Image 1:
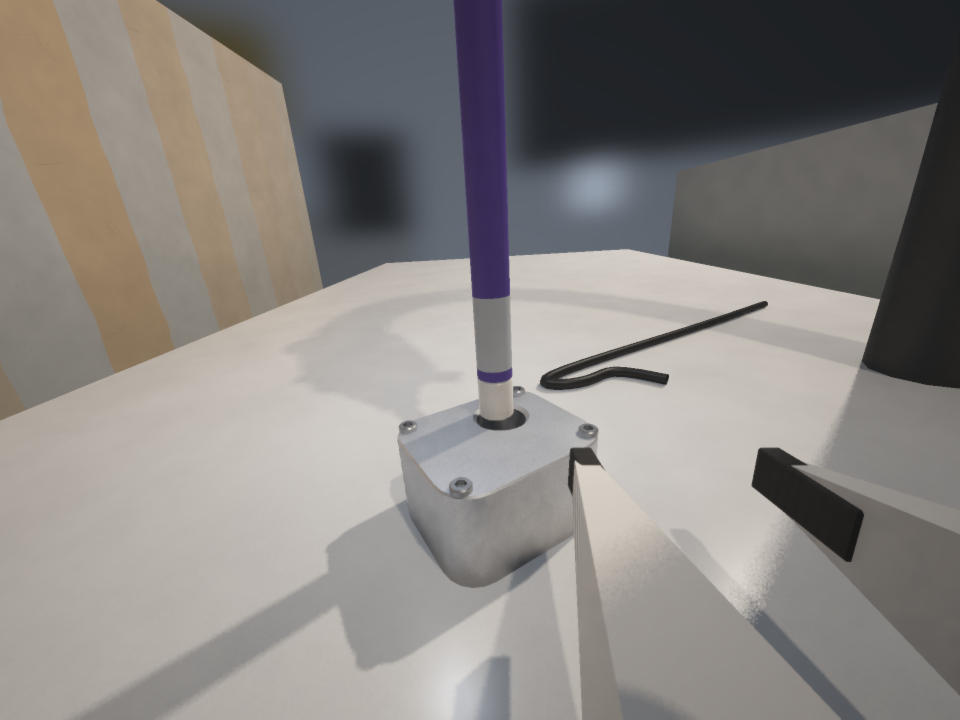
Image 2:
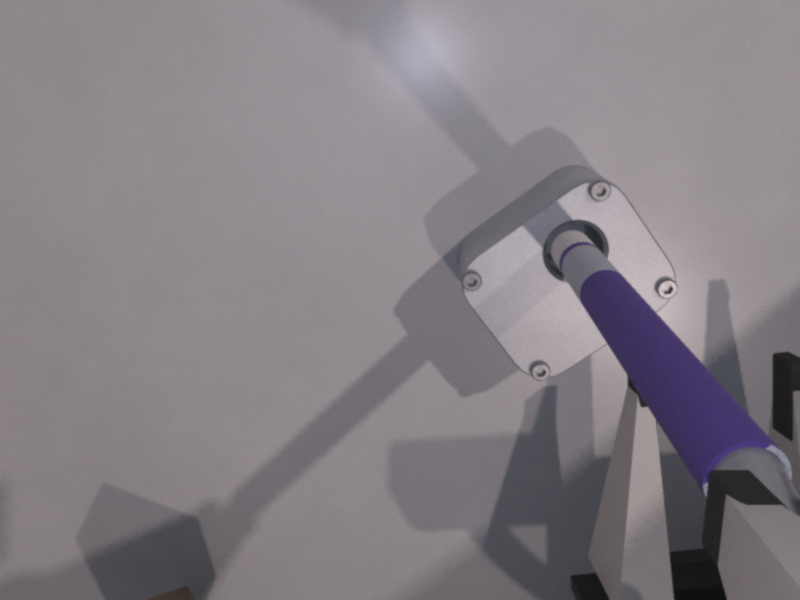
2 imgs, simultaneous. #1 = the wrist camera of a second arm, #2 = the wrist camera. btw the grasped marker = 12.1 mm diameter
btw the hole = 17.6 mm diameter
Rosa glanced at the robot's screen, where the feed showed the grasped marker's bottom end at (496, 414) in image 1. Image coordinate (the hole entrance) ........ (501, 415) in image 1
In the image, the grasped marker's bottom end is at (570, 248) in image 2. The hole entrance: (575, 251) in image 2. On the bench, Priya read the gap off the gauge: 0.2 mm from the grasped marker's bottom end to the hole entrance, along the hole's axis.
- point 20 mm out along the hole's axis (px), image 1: (498, 363)
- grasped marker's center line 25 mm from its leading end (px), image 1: (493, 348)
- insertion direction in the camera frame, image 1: [0.06, 0.94, 0.35]
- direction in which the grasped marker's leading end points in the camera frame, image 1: [0.06, 0.93, 0.35]
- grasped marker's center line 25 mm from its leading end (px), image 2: (588, 272)
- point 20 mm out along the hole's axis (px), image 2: (590, 270)
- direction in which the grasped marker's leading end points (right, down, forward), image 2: [0.03, -0.32, 0.95]
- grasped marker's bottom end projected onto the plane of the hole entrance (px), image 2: (570, 248)
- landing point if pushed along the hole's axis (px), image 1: (496, 414)
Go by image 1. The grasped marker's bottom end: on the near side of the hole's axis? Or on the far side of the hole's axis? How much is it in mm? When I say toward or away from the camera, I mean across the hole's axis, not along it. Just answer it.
1.1 mm to the far side
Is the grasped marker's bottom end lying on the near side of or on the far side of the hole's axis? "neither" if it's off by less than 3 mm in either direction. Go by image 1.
neither
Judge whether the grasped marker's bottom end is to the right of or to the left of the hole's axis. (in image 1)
left
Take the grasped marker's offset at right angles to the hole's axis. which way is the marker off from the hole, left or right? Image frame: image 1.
left
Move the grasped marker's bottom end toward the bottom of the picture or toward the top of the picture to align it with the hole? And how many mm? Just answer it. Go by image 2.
1.0 mm down
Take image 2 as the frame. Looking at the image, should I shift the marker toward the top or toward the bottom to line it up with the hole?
Shift it toward the bottom of the image.
